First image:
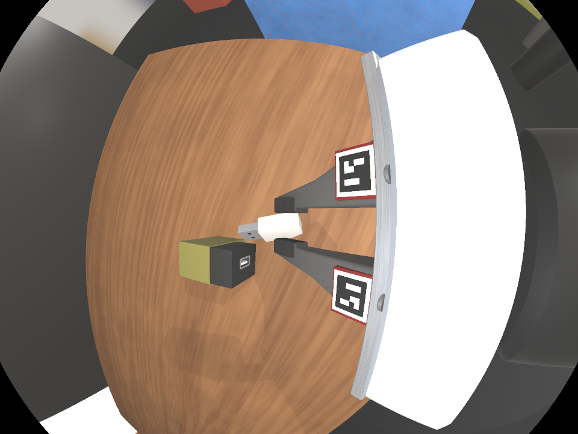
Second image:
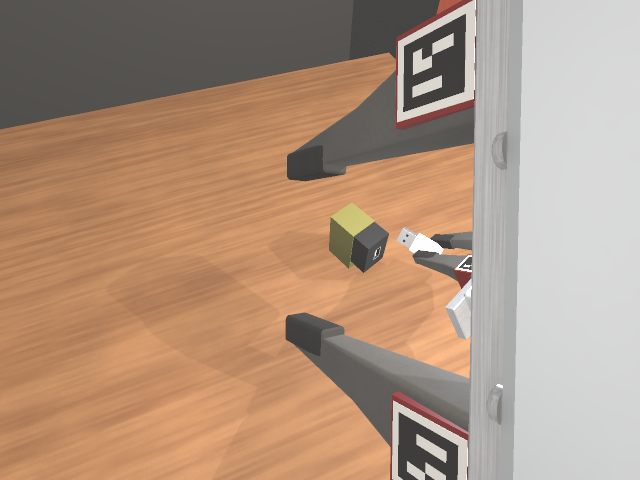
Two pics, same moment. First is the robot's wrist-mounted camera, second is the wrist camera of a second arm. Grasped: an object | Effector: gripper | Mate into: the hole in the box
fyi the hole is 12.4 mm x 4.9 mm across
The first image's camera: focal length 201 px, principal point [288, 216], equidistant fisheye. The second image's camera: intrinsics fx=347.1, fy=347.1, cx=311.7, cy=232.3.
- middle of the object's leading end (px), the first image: [242, 233]
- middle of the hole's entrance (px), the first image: [245, 262]
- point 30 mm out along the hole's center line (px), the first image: [290, 268]
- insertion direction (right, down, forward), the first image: [-0.97, -0.06, 0.24]
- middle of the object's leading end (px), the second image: [400, 233]
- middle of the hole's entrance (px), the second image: [377, 253]
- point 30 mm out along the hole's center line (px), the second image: [406, 278]
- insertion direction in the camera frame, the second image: [-0.65, -0.60, 0.47]
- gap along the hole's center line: 4 mm
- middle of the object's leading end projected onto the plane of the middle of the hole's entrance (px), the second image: [396, 230]
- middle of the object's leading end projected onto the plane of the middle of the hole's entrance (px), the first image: [236, 233]

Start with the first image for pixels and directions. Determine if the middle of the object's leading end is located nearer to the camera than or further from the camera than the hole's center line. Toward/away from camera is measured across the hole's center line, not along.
nearer

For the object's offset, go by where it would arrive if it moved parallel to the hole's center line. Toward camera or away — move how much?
16 mm away from the camera.

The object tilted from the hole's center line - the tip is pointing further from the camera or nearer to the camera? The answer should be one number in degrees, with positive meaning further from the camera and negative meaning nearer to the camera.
-3

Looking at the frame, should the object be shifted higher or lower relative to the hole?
Lower

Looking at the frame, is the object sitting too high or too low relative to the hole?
Too high

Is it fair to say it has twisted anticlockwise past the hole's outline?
No

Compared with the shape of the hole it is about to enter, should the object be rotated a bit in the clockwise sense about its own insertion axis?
No

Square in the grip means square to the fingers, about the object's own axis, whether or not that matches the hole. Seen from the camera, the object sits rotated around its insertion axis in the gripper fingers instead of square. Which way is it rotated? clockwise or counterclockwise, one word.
clockwise

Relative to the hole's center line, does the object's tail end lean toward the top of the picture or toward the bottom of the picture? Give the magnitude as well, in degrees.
15° up

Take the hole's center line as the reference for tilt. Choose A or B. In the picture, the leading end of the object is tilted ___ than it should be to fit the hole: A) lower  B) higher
A
